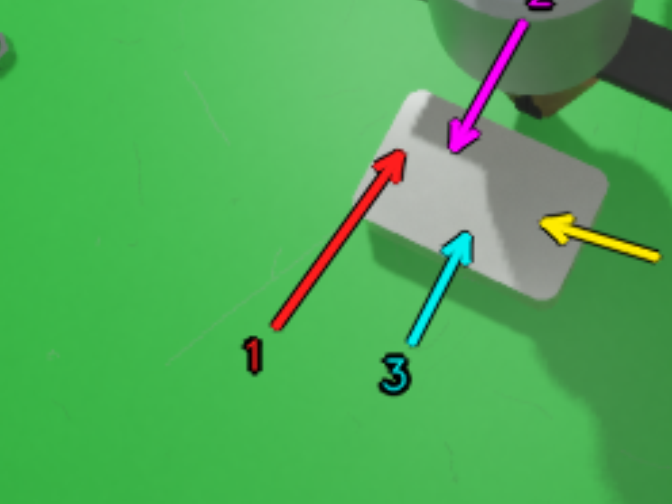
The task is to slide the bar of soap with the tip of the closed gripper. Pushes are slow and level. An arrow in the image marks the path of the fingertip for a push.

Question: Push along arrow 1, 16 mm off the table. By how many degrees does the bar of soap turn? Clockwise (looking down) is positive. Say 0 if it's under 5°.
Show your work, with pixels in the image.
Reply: The push goes from (276, 325) to (399, 155).
In the image, it goes mostly up.
The center of mass is at (482, 201).
The push's line passes left of the center of mass.
Pushing up, left of the center of mass, turns it clockwise.
Answer: 30
